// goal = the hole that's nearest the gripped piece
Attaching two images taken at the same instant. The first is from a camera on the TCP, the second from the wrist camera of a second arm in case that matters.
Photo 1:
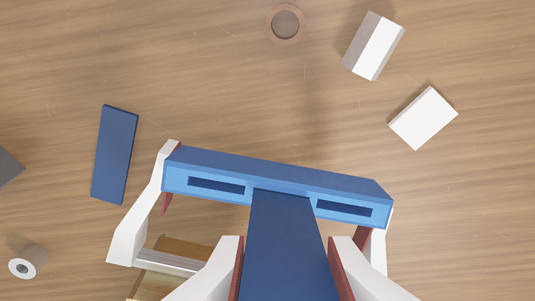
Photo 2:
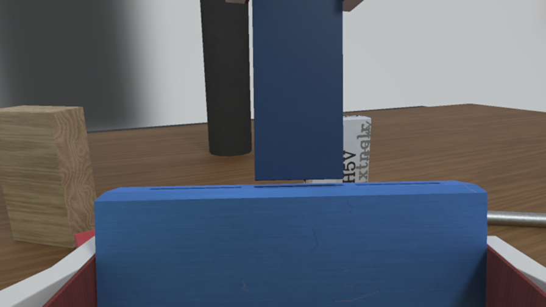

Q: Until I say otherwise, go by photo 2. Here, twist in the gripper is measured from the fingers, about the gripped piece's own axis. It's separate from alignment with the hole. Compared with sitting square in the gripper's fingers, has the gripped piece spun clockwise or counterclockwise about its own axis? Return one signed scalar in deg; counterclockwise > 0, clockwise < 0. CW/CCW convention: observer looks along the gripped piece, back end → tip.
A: -10
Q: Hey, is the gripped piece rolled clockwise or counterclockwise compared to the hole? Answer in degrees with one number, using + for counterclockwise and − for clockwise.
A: 0
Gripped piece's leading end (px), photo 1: (281, 198)
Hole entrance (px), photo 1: (280, 197)
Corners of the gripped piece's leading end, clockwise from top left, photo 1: (253, 189), (309, 199), (307, 207), (252, 197)
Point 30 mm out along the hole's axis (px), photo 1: (283, 228)
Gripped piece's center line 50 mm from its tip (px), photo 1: (286, 263)
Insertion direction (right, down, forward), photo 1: [-0.01, -0.23, 0.97]
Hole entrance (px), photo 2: (298, 185)
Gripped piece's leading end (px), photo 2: (298, 179)
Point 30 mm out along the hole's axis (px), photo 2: (297, 69)
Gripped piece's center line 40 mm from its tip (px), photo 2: (297, 23)
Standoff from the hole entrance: 1.7 mm
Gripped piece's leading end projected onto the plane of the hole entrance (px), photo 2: (298, 185)
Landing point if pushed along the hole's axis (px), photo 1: (280, 196)
